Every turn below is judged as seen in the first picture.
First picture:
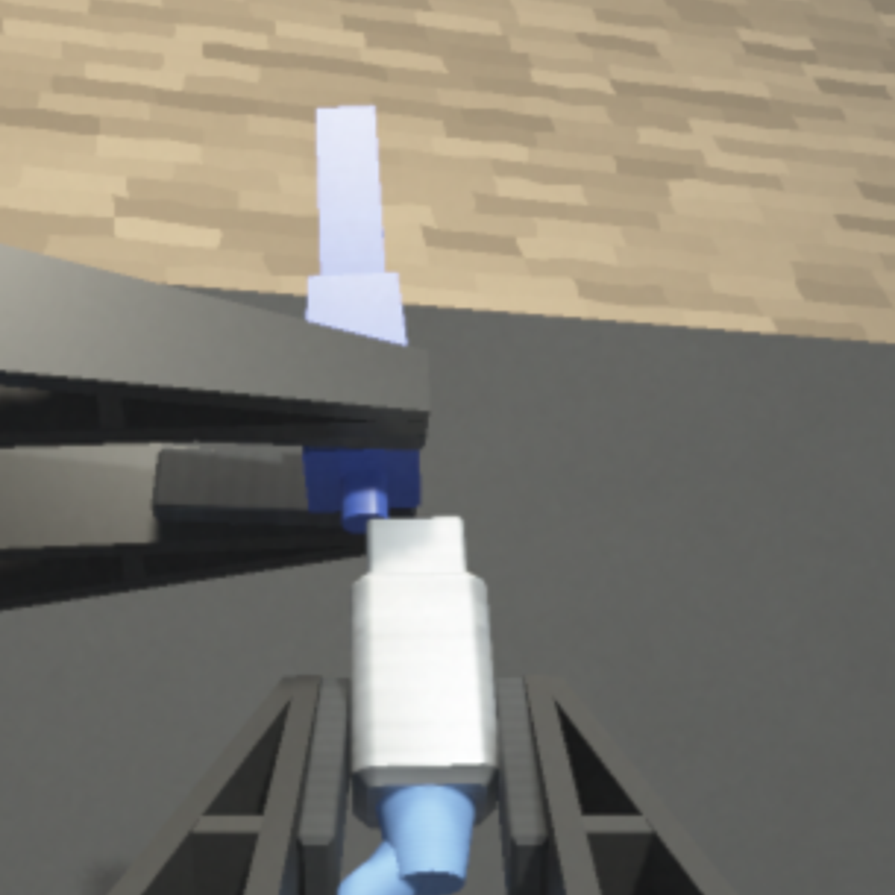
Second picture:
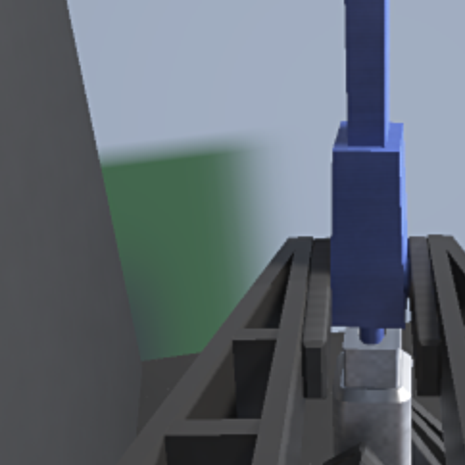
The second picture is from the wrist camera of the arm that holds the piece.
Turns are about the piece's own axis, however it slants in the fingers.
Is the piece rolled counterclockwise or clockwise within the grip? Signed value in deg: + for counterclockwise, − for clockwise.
+5.1

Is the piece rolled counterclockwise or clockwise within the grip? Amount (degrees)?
5.1° counterclockwise
